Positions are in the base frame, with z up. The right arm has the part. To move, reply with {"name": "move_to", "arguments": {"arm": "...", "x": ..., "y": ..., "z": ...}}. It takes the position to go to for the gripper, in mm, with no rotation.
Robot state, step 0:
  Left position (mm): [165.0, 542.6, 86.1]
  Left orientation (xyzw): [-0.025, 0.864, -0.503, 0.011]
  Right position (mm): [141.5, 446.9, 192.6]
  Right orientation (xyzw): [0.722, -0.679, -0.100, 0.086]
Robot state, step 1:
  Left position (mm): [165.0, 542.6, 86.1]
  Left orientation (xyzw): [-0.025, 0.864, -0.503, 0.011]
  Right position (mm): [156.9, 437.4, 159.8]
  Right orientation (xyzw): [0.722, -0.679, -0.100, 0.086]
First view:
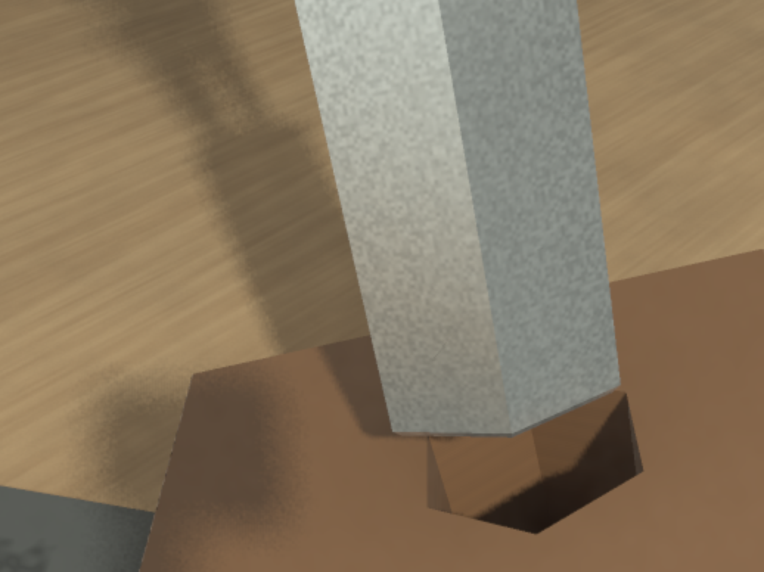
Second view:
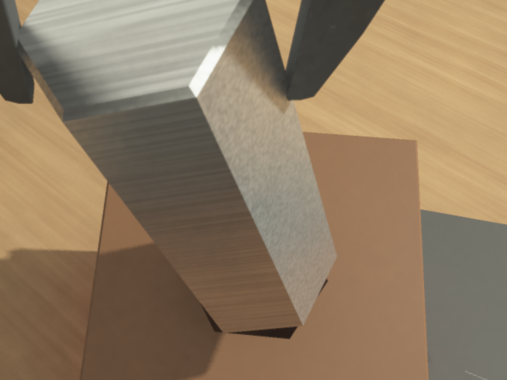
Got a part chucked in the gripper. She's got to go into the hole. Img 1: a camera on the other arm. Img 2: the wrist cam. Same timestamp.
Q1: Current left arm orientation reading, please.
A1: [-0.025, 0.864, -0.503, 0.011]
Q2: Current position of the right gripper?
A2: [156.9, 437.4, 159.8]
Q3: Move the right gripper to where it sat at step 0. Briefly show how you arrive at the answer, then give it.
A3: Now at [156.9, 437.4, 159.8]
Move by [-15.4, 9.5, 32.8]
x: 156.9 - 15.4 = 141.5
y: 437.4 + 9.5 = 446.9
z: 159.8 + 32.8 = 192.6
Answer: {"name": "move_to", "arguments": {"arm": "right", "x": 141.5, "y": 446.9, "z": 192.6}}
